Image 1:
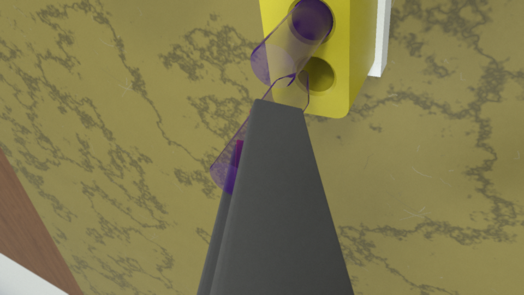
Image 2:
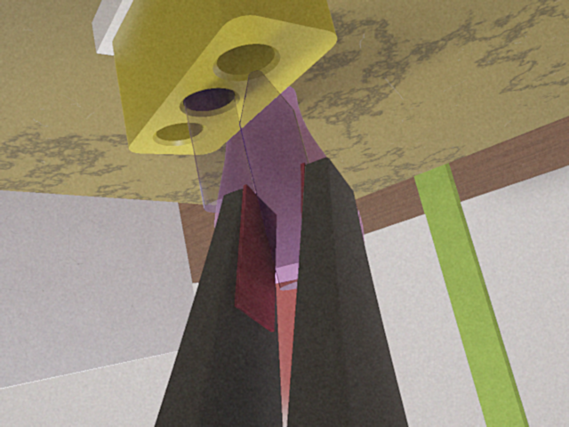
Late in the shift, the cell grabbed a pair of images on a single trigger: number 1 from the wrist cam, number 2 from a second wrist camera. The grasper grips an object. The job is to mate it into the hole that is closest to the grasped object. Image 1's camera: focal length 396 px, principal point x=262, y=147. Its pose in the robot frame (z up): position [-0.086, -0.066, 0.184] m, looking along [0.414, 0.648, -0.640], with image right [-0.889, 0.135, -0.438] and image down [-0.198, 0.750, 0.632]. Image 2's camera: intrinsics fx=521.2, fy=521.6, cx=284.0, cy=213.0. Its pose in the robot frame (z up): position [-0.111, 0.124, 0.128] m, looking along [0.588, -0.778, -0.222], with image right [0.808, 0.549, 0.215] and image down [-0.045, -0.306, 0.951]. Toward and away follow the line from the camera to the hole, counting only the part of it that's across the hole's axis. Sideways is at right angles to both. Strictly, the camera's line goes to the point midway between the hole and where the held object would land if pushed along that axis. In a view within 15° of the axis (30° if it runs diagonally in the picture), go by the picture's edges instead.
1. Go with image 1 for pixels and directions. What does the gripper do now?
Tilt the object's back end 2 degrees toward the viewer, pivoting on its tip. Move the object 3.7 mm to the right. Then push it straight in.
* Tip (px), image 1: x=304, y=74
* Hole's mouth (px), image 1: x=313, y=76
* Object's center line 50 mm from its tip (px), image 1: x=246, y=158
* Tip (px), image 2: x=255, y=74
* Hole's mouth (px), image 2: x=246, y=63
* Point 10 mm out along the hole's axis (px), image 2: x=254, y=96
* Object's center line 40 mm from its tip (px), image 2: x=290, y=207
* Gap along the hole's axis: 2.0 mm
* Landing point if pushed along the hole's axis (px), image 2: x=254, y=68
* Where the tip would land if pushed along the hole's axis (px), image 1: x=305, y=71
